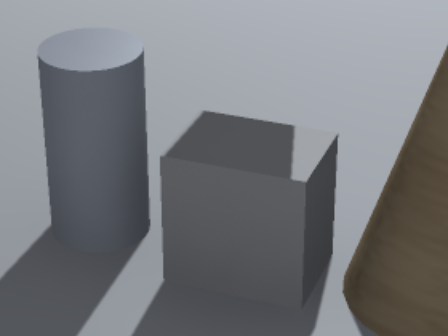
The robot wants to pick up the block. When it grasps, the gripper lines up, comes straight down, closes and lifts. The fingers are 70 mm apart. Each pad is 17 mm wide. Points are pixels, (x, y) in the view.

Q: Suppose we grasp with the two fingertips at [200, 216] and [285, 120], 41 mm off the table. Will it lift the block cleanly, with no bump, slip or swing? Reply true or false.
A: true
